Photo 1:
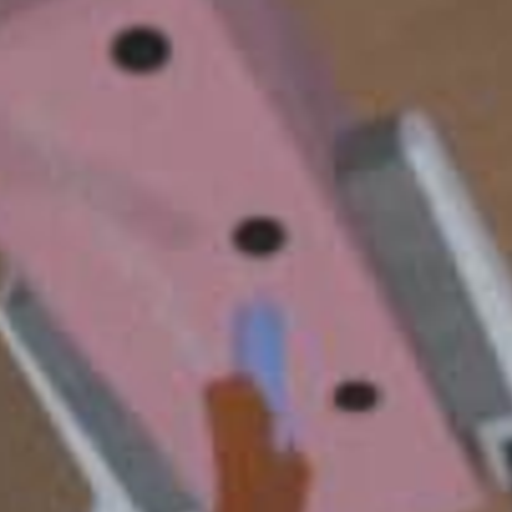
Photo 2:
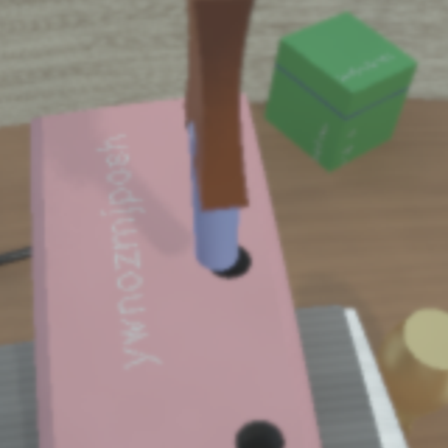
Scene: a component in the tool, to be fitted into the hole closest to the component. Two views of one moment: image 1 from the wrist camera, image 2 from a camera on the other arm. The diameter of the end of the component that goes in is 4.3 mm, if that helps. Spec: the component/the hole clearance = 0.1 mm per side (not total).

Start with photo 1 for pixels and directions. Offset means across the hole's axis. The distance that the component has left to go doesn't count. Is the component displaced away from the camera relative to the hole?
Yes
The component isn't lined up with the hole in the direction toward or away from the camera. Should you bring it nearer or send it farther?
Nearer
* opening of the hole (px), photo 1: x=259, y=237
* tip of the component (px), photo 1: x=258, y=317
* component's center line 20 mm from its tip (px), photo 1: x=259, y=473
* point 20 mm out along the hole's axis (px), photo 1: x=259, y=380
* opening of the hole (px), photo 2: x=229, y=260
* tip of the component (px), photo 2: x=216, y=254
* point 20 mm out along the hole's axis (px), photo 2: x=230, y=133
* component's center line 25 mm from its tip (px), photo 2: x=213, y=65
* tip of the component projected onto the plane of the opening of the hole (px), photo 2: x=216, y=290
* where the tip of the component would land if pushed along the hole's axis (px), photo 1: x=258, y=273
